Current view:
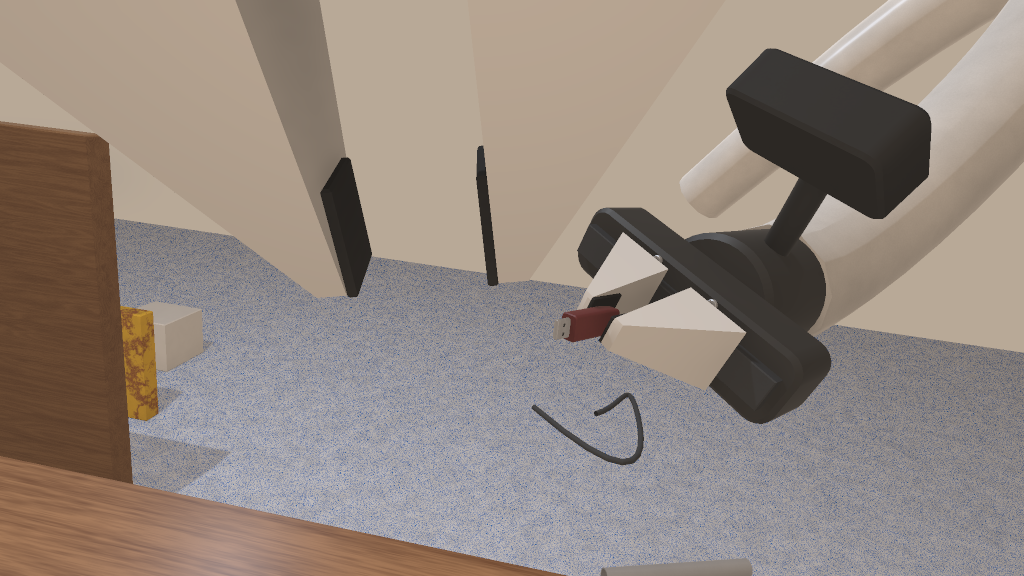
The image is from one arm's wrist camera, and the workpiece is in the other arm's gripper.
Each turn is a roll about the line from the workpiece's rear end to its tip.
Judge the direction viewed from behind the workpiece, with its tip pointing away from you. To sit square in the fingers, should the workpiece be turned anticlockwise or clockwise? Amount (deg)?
Anticlockwise, 23 degrees
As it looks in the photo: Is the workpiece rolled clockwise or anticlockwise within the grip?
Anticlockwise
